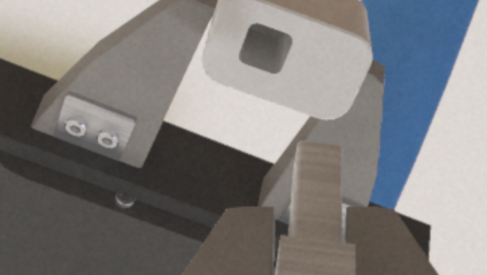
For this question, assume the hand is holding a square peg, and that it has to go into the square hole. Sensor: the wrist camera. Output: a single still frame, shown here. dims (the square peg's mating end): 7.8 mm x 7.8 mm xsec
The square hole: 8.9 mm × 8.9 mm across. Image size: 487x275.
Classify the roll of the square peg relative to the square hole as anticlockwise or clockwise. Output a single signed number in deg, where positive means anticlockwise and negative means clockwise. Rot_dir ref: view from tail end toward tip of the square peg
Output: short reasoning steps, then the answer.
Across its tip, its midline runs from (295, 158) to (340, 163)
Matched to the square hole, that would run from (296, 153) to (338, 167)
So it's rolled about 14° anticlockwise
Answer: 14
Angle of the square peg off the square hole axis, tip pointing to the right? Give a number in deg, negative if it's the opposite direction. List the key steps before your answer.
Tip at (317, 160)
20 mm back along its center line: (314, 238)
If it were straight, that would be at (317, 228)
The difference has a component of 2.8 px to the left
At about 6.5 px/mm, that's 2.8 / 6.5 = 0.4 mm
Its tail end leans asin(0.4 / 20) = 1° that way, so its tip points to the right
Answer: 1
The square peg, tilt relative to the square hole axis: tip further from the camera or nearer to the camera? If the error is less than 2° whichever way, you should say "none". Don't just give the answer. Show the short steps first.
If it were straight, the square peg would be seen about 31° from end-on
It's seen about 37° from end-on
Its tail end leans 37 - 31 = 6° further from the camera, so its tip points nearer to the camera
Answer: Nearer
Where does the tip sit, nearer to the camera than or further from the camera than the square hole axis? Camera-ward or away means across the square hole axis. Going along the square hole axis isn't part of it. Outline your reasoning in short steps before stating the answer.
Tip at (317, 160), square hole at (265, 48)
Gap along the axis ≈ 26.4 mm
Pushed straight in, it lands at (317, 91)
Its miss has a component of 40.2 px further from the camera
Scale that way ≈ 4.7 px/mm
Offset = 40.2 / 4.7 = 8.6 mm
Answer: Further
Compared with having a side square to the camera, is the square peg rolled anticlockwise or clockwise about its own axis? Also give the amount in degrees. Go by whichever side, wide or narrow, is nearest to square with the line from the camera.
6° clockwise
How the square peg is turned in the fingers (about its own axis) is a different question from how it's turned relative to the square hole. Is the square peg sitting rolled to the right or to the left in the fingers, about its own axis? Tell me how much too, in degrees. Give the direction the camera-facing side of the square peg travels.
8° right
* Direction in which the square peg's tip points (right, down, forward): [0.08, -0.64, 0.76]
